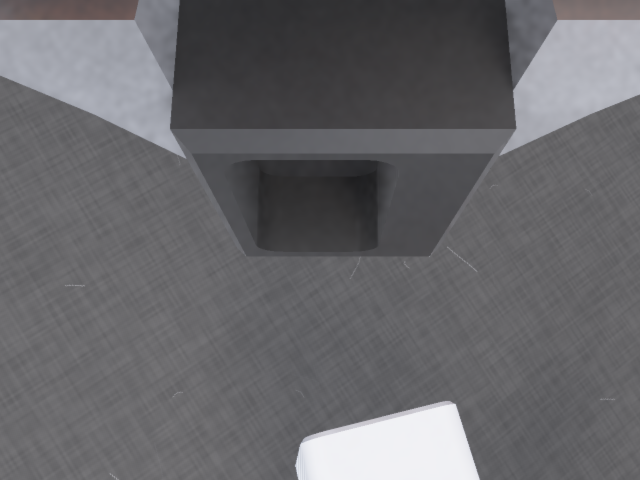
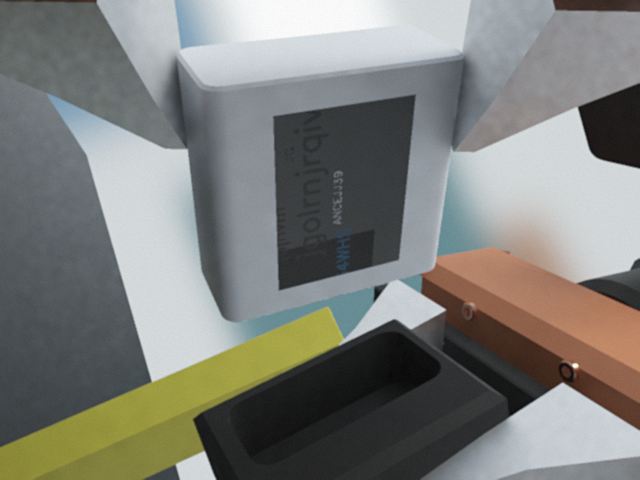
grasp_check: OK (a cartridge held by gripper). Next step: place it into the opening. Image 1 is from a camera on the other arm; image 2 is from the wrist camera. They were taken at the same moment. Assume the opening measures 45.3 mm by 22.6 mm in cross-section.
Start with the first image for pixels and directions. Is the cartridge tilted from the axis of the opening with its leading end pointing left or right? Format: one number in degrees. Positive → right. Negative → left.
-14
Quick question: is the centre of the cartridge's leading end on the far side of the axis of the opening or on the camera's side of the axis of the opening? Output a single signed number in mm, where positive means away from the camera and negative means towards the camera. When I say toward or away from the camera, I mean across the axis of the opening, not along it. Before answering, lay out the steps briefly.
The first image: leading end at (360, 436), opening at (315, 216)
The second image: leading end at (319, 268), opening at (334, 390)
Let g be the gap along the axis, d the offset away from the first image's camera, and s the offset to the right in the first image
s ≈ 6.7 mm
In the first image it looks 31.1 mm out along the axis: 0.95 g + 0.3 d - 0.01 s = 31.1
In the second image it looks 2.8 mm across the axis (right is positive): -0.94 d + 0.34 s = 2.8
Solving: g = 33.0 mm, d = -0.6 mm
Answer: -0.6
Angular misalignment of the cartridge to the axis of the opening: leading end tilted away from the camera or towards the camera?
away
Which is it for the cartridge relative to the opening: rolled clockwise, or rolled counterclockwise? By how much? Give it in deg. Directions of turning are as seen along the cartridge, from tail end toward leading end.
clockwise, 5°
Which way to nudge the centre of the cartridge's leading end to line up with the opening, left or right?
left
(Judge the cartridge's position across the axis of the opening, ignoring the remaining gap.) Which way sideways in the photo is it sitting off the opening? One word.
right
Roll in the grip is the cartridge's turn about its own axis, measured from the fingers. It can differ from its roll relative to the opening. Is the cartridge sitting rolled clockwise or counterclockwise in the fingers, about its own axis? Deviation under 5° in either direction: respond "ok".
counterclockwise
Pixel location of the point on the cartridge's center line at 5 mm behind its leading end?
(370, 473)
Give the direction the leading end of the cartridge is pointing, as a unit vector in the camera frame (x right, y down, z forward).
[-0.24, -0.89, 0.38]
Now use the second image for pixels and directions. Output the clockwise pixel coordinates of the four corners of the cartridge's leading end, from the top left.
(201, 266), (391, 222), (436, 269), (228, 325)
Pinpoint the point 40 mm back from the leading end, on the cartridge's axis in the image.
(322, 57)
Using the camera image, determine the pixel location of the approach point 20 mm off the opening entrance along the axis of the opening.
(315, 313)
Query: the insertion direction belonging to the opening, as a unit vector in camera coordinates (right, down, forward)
[0.20, 0.89, 0.41]
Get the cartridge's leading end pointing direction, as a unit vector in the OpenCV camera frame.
[-0.02, 0.83, 0.55]
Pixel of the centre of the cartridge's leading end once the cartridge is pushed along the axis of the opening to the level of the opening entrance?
(351, 405)
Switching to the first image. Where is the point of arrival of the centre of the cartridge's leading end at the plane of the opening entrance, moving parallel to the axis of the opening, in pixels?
(358, 214)
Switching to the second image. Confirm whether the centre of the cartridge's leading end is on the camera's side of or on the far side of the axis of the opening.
camera's side
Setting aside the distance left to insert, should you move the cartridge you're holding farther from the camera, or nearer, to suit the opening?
Farther
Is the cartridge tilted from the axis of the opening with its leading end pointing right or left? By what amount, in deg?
left, 11°
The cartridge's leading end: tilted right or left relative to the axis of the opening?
left
